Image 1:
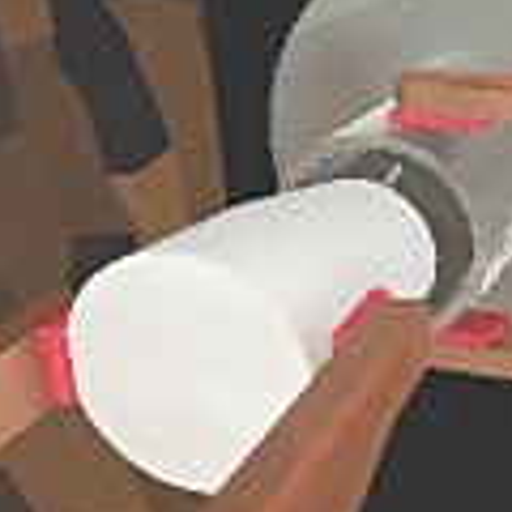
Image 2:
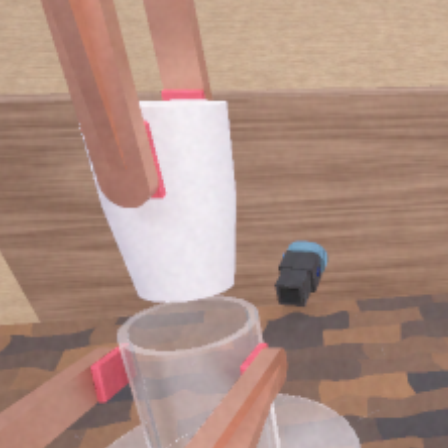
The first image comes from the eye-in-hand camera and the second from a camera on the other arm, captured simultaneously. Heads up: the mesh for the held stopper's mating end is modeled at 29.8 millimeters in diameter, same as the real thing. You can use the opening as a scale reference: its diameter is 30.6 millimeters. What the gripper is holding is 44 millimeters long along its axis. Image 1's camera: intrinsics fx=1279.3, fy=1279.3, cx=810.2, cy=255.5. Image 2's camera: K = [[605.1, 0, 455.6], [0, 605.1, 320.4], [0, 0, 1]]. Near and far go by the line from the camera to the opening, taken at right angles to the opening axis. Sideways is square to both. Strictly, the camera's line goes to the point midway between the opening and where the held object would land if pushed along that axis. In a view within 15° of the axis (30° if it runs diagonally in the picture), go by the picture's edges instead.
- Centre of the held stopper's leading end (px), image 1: (364, 251)
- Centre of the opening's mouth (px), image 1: (380, 240)
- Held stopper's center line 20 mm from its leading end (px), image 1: (295, 300)
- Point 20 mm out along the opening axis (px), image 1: (327, 285)
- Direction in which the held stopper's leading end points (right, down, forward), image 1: [0.15, -0.34, 0.93]
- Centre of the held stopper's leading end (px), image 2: (187, 286)
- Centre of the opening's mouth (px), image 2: (190, 322)
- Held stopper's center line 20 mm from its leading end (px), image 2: (173, 209)
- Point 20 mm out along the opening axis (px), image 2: (174, 252)
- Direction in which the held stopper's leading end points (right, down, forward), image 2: [0.00, 0.92, 0.38]
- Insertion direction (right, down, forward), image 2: [0.00, 0.89, 0.45]
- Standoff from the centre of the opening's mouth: 12 mm
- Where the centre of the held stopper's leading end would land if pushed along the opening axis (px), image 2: (196, 326)
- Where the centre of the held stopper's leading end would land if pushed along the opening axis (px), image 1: (393, 226)
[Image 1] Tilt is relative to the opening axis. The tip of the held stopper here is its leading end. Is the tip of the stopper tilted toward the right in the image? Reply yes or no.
yes
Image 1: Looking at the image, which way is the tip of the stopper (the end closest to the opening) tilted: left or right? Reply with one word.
right
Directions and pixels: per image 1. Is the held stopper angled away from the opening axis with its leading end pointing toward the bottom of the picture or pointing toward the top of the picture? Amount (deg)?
0°
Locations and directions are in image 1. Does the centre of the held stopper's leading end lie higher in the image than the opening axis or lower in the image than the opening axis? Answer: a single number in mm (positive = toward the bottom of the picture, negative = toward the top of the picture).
-2
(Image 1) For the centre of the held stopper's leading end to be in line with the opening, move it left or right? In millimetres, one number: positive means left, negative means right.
+2
